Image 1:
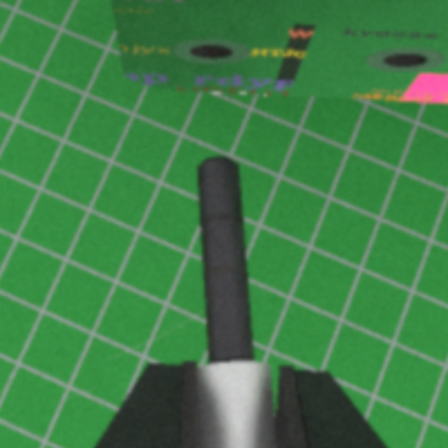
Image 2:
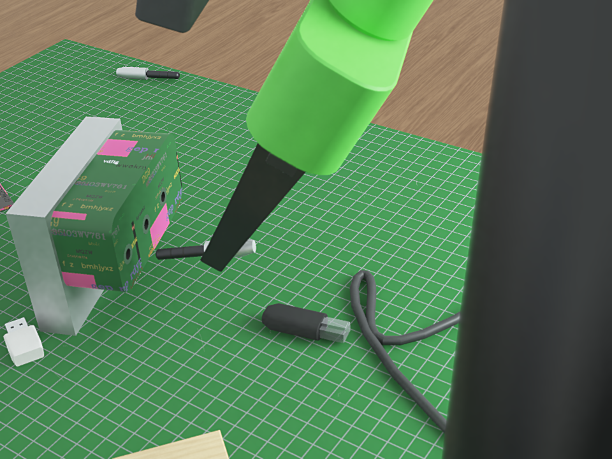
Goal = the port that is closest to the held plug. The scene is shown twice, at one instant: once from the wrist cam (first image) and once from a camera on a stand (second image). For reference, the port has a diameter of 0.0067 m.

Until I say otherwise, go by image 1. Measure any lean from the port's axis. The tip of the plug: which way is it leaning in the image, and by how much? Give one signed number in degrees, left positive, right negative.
6°
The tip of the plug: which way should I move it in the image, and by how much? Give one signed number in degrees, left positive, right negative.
-6°
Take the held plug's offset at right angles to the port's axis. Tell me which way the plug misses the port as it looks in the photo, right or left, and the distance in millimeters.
Right, 1.5 millimeters
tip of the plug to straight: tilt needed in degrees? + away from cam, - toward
-8°
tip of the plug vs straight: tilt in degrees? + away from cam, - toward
+8°
